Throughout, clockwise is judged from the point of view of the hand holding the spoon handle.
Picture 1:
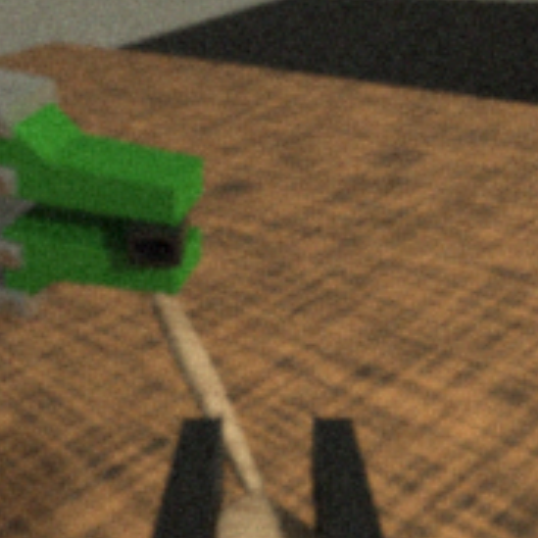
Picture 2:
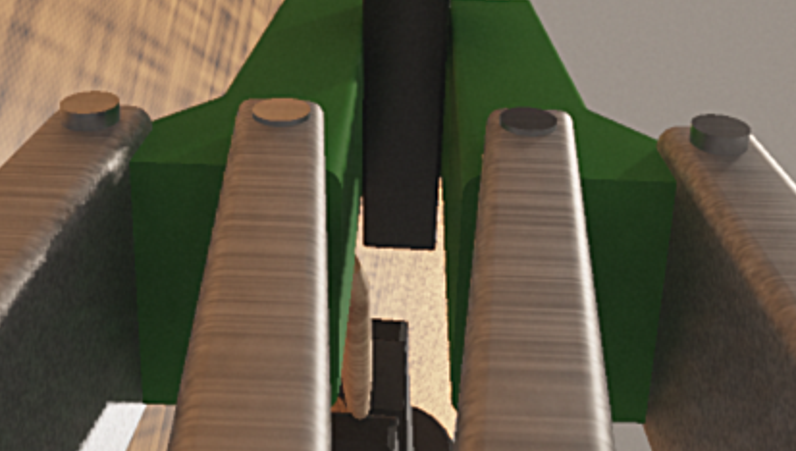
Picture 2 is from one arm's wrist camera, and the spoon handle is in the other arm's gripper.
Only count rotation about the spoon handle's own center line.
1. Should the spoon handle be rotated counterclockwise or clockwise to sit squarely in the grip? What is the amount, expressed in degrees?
32 degrees counterclockwise
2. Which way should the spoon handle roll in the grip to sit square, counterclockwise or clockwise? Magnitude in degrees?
32 degrees counterclockwise
